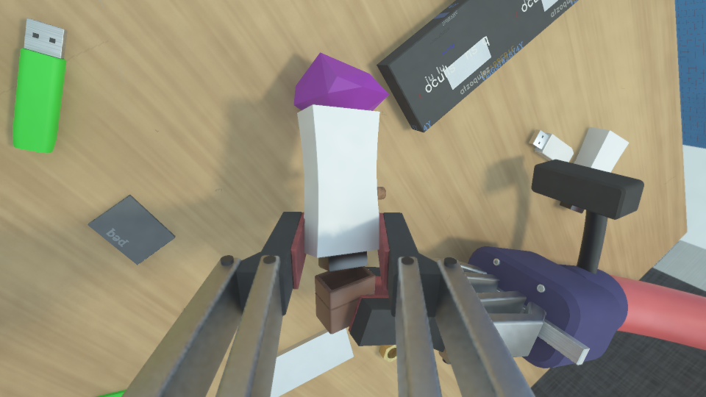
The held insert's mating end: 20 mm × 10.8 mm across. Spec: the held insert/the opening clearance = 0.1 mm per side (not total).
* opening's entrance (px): x=345, y=275
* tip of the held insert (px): x=343, y=266
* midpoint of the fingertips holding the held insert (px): x=342, y=229
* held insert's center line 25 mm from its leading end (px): x=341, y=212
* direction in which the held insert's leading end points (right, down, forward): [0.03, 1.00, 0.02]
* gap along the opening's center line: 3.4 mm
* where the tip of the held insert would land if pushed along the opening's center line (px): x=343, y=272
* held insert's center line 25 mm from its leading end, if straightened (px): x=343, y=218
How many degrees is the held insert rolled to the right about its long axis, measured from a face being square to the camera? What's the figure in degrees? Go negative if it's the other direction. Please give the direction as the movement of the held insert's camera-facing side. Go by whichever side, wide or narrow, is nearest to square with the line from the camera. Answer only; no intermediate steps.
29
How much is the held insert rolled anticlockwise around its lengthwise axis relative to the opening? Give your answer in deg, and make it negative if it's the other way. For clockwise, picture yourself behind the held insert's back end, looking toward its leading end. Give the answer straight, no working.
-2
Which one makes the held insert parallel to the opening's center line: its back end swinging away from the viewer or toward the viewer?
toward
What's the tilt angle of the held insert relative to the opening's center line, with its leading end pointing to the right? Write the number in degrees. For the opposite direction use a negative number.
2
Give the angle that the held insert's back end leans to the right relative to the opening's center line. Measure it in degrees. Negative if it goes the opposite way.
-2
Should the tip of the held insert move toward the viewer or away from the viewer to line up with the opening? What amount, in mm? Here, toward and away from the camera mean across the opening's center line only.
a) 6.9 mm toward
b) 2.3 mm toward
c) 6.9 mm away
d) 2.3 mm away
b
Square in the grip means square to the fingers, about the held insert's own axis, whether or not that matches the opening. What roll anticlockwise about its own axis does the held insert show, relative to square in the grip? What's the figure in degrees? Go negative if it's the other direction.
31
